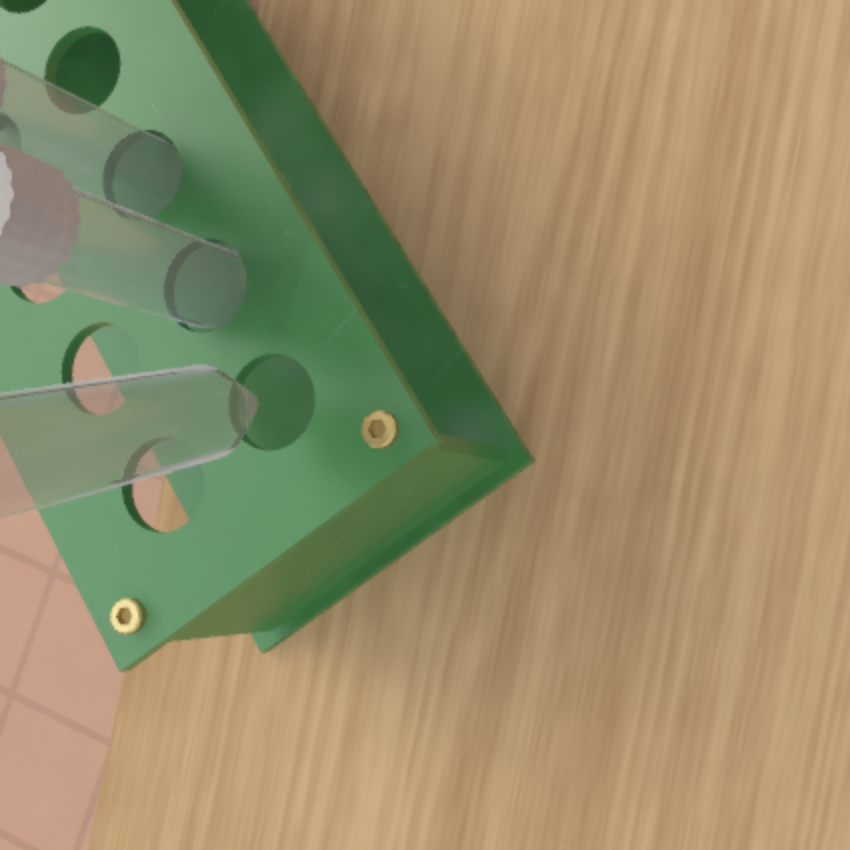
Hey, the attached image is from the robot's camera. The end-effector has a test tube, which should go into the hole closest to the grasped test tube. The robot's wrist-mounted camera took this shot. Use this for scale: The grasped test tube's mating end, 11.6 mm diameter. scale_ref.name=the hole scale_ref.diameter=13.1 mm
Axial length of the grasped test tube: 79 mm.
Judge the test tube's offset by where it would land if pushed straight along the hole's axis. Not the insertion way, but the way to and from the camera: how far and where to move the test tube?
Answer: 1.3 mm farther from the camera
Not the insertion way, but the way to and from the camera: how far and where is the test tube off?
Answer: 1.3 mm too close to the camera
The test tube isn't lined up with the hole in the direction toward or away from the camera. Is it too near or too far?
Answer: Too near
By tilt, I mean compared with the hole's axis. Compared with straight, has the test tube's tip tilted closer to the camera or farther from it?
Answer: Farther from the camera.
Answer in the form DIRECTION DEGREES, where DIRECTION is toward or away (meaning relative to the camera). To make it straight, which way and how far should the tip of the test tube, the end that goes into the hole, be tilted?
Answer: toward 5
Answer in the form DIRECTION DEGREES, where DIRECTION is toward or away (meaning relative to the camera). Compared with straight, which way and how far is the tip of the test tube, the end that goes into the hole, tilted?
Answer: away 5
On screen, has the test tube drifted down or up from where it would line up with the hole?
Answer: Down
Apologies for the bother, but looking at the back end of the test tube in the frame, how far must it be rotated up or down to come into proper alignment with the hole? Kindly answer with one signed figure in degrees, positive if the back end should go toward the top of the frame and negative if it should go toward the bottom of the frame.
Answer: +12°
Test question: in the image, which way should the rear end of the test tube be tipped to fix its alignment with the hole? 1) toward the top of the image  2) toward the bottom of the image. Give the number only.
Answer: 1
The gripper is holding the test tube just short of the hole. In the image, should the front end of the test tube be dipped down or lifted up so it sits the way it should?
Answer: down
